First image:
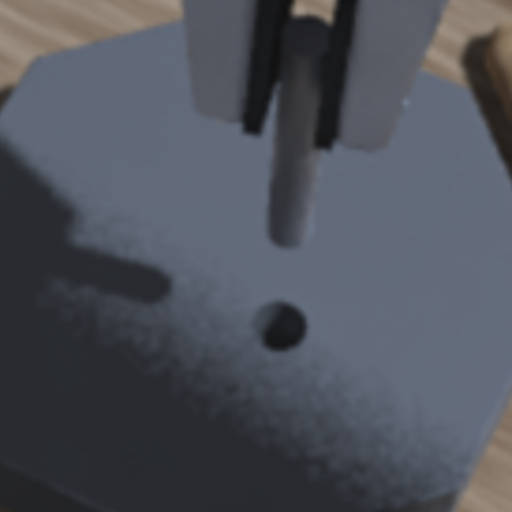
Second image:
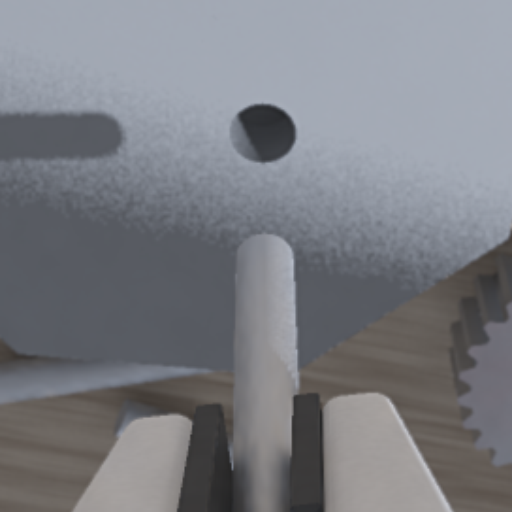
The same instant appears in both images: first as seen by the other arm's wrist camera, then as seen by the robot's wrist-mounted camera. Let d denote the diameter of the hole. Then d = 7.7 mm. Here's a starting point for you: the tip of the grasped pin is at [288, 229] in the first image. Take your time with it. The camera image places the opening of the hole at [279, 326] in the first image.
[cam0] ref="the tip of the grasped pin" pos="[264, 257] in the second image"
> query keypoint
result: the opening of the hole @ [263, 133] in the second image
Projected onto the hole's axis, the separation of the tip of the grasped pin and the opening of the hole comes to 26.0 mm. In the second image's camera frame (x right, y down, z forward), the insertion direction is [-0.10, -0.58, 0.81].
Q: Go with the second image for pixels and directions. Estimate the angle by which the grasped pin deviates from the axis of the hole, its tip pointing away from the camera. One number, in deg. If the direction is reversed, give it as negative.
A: 0.0
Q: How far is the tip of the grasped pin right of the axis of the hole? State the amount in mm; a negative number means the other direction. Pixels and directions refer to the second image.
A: 0.0
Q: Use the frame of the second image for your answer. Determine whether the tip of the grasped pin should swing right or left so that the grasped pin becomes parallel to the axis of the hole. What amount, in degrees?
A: 0.0°
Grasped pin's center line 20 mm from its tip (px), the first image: [297, 142]
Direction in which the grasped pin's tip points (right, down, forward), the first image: [-0.01, 0.42, 0.91]
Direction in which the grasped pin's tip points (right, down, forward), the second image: [-0.10, -0.58, 0.81]
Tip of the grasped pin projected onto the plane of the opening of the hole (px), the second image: [263, 133]
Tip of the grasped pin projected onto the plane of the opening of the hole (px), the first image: [279, 326]
